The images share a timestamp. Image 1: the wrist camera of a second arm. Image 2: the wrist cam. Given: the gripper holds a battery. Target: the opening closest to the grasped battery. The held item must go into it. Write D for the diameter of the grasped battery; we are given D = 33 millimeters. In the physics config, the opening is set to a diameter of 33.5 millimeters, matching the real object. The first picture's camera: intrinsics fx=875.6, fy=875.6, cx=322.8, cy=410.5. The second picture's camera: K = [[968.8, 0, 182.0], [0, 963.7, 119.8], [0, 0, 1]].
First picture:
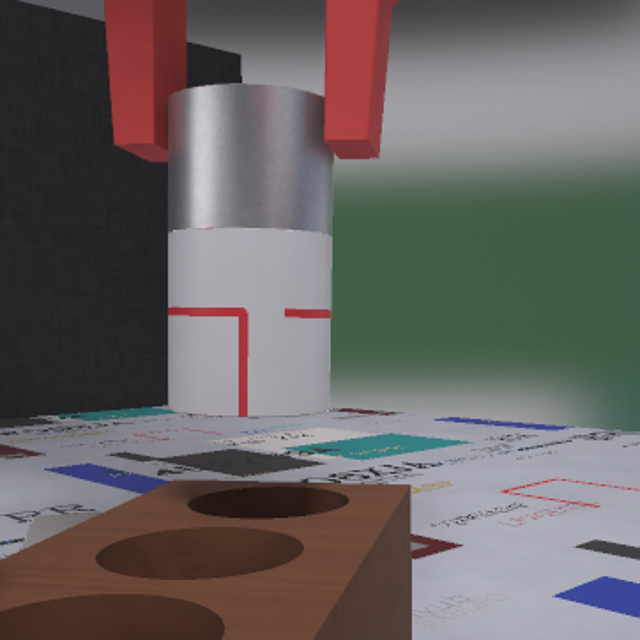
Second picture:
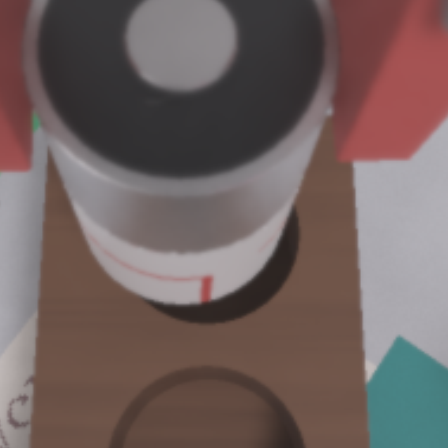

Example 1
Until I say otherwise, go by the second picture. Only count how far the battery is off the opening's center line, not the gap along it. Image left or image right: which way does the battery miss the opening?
Image left
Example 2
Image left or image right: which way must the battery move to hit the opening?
Image right
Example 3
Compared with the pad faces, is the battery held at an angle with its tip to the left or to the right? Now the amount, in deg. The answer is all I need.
0°
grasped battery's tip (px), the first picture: (249, 409)
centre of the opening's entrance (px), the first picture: (268, 501)
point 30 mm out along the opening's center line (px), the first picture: (265, 356)
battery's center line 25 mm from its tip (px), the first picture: (250, 286)
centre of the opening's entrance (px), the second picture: (206, 231)
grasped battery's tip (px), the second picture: (182, 202)
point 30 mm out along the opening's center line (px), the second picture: (203, 181)
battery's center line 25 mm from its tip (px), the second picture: (182, 153)
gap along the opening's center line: 19.2 mm
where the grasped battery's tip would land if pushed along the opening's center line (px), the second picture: (186, 232)
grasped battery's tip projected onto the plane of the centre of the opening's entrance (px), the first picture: (251, 500)
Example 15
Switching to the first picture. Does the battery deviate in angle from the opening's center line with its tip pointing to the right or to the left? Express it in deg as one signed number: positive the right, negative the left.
-2
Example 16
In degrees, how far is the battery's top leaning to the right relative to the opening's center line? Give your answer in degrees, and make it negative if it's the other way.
+2
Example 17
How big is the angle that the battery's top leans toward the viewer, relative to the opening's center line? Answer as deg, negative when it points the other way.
+1
